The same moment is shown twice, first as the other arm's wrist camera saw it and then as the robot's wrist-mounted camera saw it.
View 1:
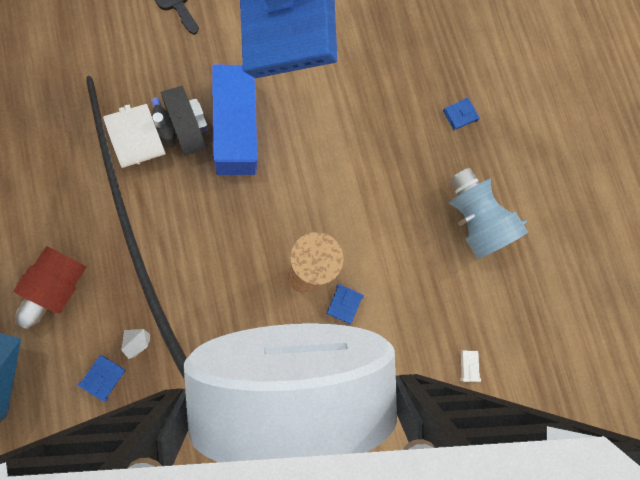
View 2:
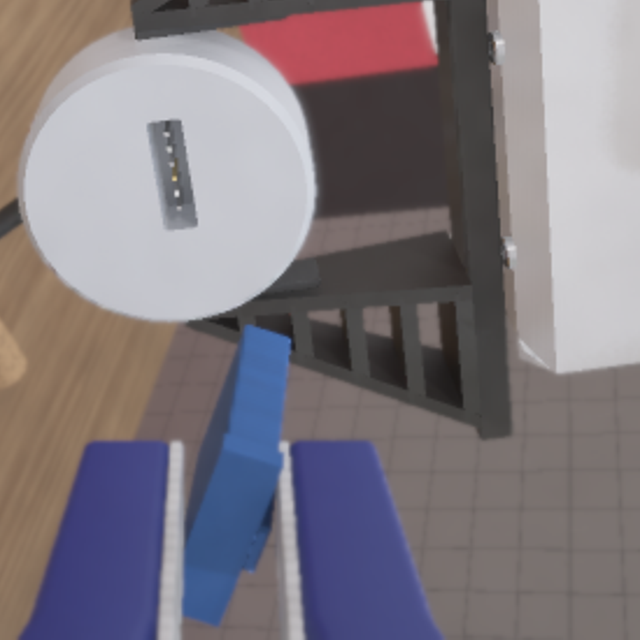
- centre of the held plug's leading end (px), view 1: (289, 67)
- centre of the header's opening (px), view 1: (305, 348)
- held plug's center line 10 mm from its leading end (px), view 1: (287, 15)
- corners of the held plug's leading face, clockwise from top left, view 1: (241, 71), (328, 53), (338, 62), (254, 79)
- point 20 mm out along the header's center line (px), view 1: (300, 257)
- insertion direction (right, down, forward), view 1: [0.05, 1.00, 0.08]
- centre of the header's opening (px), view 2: (172, 175)
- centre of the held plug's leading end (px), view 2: (243, 397)
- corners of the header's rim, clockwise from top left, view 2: (145, 122), (181, 118), (198, 227), (164, 231)
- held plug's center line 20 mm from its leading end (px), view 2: (222, 530)
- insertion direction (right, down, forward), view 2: [0.01, -0.36, 0.93]
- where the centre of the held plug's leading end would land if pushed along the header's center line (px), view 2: (237, 169)
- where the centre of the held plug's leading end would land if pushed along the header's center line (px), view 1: (305, 362)

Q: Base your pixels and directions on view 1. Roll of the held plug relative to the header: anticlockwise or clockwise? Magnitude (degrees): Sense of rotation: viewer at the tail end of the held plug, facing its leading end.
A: clockwise, 25 degrees

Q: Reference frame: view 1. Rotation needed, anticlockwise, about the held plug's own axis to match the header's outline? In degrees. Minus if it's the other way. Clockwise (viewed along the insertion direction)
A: 25

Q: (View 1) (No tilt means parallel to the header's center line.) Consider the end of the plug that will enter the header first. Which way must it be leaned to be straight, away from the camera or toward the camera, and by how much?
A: Away from the camera, 6°

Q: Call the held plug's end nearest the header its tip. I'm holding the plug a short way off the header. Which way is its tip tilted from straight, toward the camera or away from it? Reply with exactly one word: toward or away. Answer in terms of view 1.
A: toward

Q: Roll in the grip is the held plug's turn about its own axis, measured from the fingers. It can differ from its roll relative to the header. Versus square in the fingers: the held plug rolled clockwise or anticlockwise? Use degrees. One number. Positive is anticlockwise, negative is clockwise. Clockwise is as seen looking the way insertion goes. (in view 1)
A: -17

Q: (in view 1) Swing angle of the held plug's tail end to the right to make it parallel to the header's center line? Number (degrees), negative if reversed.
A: 0

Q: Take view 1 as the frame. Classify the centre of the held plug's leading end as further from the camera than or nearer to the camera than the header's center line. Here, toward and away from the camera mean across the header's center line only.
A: nearer

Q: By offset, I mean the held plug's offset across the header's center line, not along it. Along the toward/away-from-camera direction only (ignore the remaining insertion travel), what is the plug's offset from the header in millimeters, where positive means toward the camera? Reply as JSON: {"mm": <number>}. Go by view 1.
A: {"mm": 9.9}
